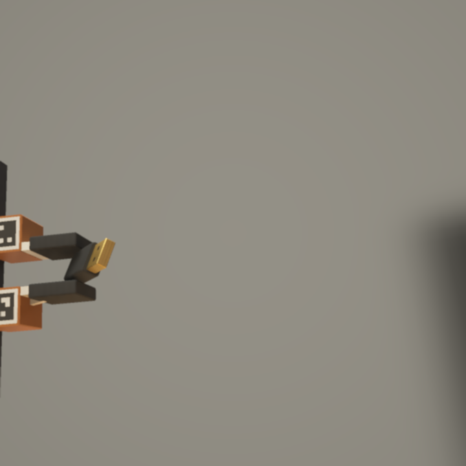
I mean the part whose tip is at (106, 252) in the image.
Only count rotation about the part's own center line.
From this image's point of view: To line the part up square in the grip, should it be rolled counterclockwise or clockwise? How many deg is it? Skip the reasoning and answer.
Counterclockwise, 21.3 deg
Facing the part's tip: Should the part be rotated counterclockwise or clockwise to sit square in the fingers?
Counterclockwise
